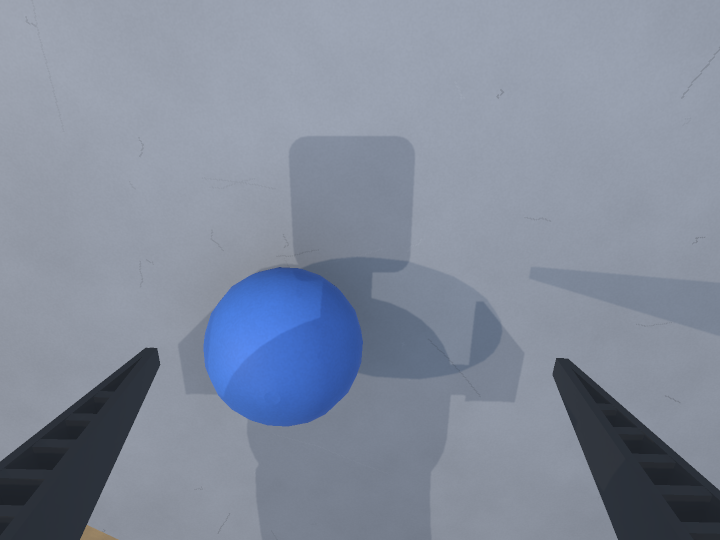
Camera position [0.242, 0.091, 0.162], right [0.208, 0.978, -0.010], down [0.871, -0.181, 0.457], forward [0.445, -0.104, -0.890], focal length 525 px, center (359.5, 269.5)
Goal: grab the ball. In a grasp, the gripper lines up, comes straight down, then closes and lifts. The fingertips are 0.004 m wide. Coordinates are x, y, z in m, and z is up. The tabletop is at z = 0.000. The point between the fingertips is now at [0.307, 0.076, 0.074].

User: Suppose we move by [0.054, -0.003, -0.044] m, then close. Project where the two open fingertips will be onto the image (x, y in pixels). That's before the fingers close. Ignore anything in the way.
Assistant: [260, 407] and [509, 413]

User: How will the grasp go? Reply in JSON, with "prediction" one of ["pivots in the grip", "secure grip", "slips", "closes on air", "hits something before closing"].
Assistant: {"prediction": "hits something before closing"}

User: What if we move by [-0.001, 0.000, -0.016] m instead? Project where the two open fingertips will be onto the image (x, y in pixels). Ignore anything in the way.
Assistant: [181, 311] and [532, 320]

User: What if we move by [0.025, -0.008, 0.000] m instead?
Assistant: [167, 449] and [523, 458]
